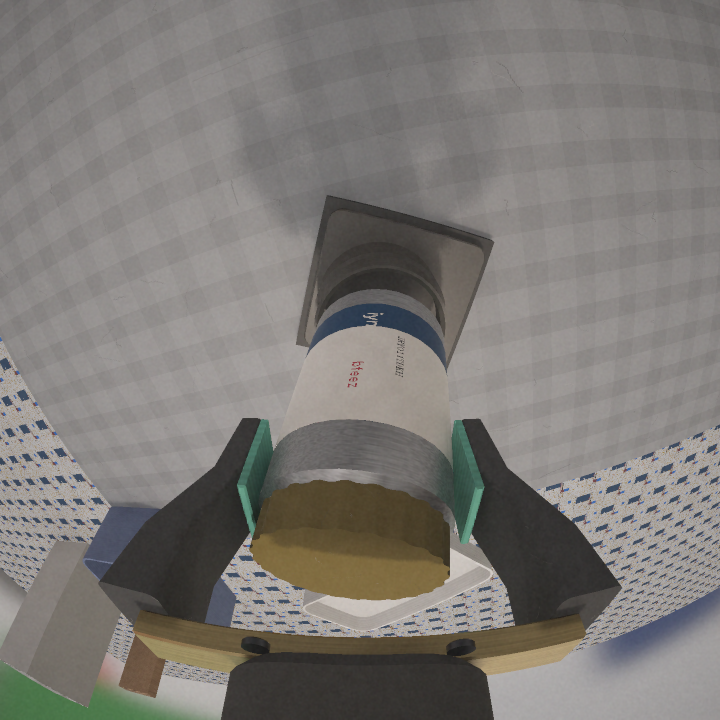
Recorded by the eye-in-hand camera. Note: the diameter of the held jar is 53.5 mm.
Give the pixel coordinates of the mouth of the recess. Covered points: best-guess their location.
[381, 330]

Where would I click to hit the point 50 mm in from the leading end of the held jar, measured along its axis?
[367, 436]

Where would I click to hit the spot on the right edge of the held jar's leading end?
[439, 342]

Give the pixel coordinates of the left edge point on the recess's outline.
[321, 336]

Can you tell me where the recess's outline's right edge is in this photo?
[441, 325]

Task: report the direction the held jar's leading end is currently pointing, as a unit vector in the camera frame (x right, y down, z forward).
[0.12, -0.63, 0.77]

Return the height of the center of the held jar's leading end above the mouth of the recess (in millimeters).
16.8 mm

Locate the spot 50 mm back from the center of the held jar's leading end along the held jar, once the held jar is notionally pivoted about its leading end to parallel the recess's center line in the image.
[384, 416]

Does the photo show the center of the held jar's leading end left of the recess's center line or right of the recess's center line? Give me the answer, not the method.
Left

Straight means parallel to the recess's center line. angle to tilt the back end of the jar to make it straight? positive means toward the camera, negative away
+10°

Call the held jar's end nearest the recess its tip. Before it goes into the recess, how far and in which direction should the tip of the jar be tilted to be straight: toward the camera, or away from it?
10° away from the camera

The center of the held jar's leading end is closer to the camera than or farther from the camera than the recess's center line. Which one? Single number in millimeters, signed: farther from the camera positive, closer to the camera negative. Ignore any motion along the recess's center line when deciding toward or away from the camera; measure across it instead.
-2.0

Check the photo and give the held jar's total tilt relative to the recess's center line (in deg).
12°
